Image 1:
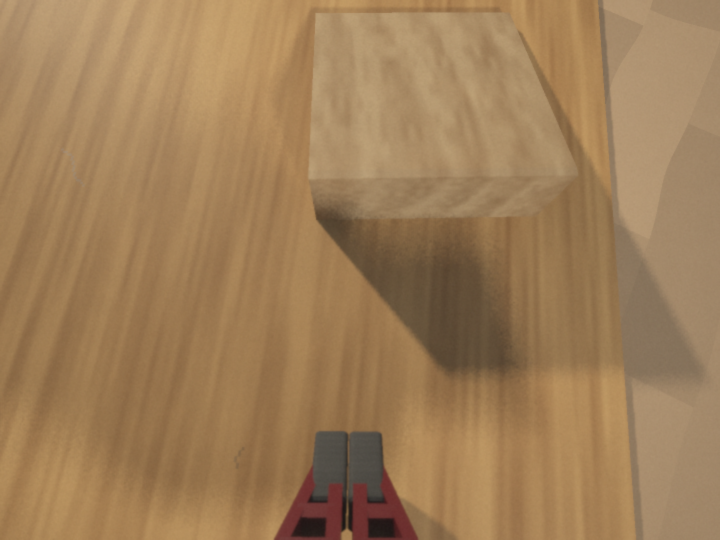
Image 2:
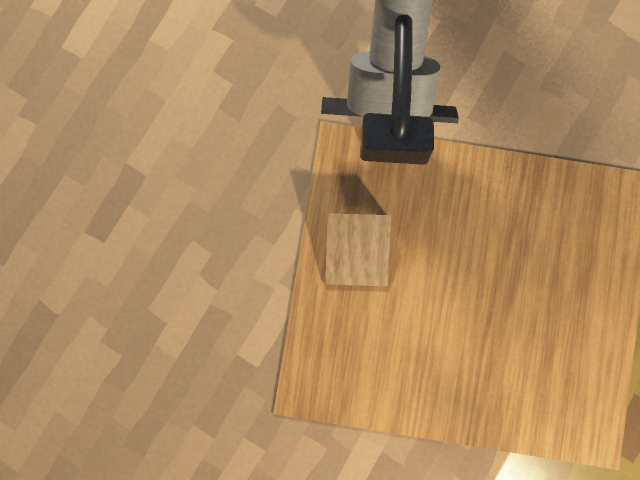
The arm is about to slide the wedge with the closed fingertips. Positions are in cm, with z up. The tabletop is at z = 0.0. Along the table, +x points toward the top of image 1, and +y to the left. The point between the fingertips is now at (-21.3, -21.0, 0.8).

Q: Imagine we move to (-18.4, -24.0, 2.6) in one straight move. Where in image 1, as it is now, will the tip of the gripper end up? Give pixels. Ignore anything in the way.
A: (506, 290)

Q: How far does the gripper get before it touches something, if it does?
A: All the way

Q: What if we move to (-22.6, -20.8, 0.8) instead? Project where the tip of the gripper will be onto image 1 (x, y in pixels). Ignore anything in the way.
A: (339, 514)

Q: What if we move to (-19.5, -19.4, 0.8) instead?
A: (275, 361)
